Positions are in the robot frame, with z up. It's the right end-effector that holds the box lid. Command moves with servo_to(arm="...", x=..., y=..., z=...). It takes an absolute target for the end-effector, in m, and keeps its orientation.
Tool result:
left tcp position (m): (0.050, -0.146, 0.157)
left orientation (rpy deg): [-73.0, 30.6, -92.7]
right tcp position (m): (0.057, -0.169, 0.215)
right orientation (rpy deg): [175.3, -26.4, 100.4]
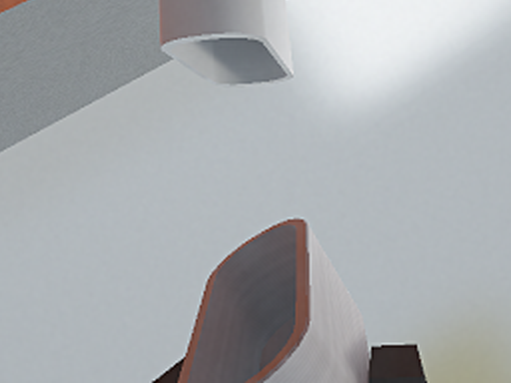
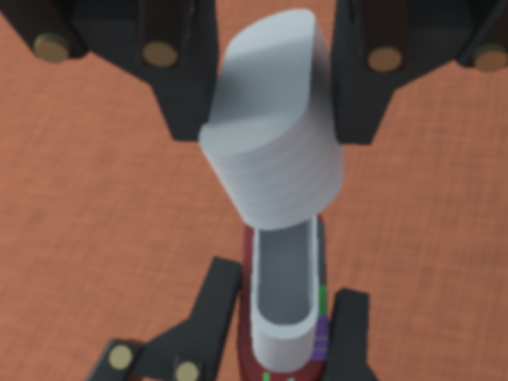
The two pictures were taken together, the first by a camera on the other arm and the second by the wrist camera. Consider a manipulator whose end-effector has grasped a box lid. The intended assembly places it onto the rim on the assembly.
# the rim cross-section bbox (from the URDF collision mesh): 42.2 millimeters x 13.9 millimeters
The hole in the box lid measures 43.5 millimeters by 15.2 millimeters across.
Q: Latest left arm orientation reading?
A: [-73.0, 30.6, -92.7]
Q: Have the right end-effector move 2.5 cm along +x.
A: servo_to(arm="right", x=0.082, y=-0.169, z=0.215)
